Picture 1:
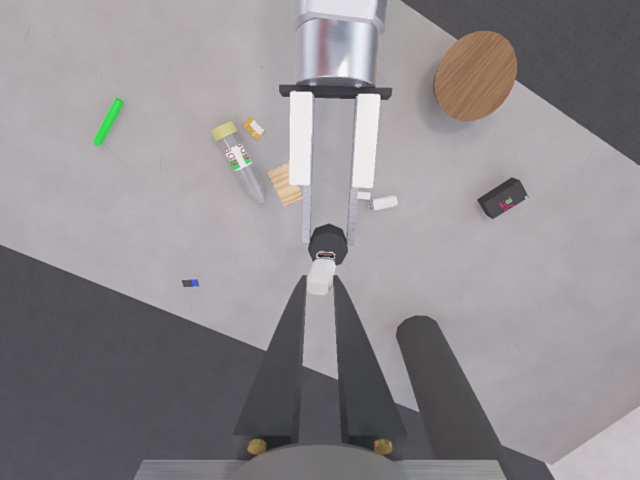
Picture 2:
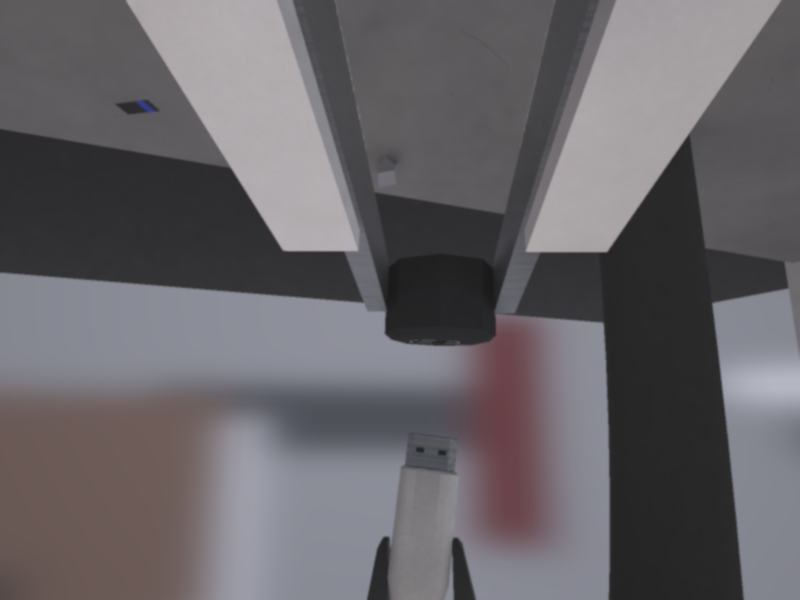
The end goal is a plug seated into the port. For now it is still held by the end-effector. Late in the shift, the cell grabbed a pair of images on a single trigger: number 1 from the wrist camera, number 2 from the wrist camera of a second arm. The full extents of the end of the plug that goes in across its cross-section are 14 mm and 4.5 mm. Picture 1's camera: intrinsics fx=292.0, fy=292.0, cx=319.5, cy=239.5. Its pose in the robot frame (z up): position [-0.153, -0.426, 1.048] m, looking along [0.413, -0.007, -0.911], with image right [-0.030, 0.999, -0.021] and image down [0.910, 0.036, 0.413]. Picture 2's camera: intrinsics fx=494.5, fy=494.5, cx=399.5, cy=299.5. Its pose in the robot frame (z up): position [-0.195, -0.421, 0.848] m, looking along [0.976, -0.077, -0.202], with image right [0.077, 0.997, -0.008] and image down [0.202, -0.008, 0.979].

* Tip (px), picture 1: (325, 260)
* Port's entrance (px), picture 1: (325, 255)
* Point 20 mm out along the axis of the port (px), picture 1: (325, 266)
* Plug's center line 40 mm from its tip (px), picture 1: (318, 286)
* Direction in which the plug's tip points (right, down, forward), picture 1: [0.13, -0.33, 0.94]
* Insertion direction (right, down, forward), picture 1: [0.04, -0.41, 0.91]
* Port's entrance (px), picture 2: (434, 341)
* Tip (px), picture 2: (433, 435)
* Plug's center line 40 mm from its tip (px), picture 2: (416, 592)
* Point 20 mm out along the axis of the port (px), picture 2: (433, 406)
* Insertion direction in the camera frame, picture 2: [0.03, -0.98, 0.20]
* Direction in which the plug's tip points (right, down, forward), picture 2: [0.13, -0.95, 0.28]
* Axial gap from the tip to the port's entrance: 0.028 m
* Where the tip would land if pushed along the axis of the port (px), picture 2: (434, 337)
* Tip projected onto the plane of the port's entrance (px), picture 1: (326, 244)

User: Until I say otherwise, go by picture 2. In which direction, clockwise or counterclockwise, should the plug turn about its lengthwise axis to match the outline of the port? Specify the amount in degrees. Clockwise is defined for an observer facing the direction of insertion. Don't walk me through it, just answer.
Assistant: Clockwise, 2 deg

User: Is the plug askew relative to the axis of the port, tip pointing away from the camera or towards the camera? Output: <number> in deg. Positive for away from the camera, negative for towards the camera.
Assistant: 5

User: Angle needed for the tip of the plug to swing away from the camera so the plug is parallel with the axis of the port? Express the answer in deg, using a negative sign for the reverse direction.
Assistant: -5

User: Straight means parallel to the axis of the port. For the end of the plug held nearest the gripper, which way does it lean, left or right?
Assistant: left

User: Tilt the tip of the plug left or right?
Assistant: Left

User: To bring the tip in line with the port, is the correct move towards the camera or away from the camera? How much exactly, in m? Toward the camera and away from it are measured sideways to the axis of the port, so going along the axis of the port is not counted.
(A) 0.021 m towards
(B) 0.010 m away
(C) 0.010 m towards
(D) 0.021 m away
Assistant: B

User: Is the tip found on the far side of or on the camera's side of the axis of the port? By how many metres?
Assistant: Camera's side, 0.010 m

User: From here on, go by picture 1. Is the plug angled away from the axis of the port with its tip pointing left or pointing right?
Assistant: Right
